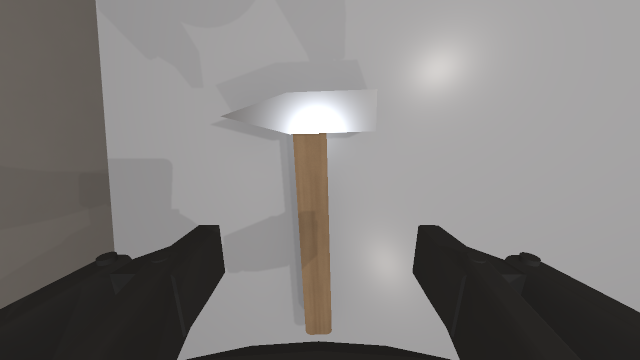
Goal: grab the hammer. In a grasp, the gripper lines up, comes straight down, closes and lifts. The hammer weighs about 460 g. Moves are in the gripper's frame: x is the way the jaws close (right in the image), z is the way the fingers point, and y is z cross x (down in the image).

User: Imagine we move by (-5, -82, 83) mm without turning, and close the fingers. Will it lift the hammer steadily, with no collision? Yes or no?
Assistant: No

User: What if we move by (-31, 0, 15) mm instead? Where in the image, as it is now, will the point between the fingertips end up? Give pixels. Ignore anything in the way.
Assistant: (252, 231)

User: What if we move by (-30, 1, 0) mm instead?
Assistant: (244, 251)
